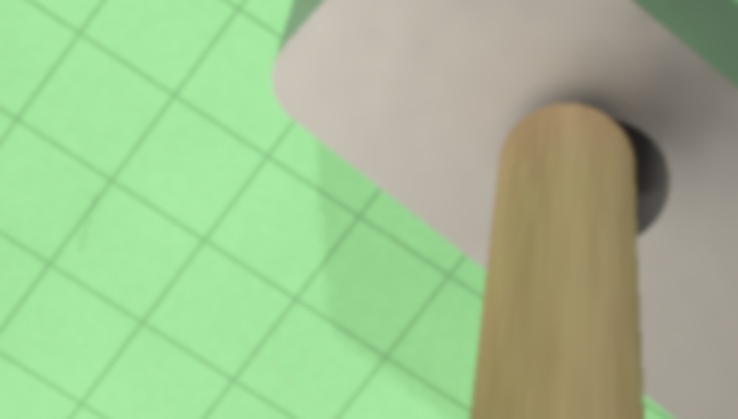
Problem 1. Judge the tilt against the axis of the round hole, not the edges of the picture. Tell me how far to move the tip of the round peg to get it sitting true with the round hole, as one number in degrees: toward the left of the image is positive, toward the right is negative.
2°

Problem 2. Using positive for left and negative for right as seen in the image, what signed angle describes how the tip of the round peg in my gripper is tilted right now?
-2°

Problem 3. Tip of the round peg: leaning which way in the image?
Right

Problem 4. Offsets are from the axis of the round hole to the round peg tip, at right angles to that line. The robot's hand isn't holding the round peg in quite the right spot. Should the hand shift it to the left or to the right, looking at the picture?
It should shift it to the right.

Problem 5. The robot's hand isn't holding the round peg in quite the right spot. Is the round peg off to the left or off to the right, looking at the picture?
It's off to the left.

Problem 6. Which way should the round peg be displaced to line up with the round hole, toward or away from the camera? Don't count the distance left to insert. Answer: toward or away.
away

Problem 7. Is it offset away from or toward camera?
Toward
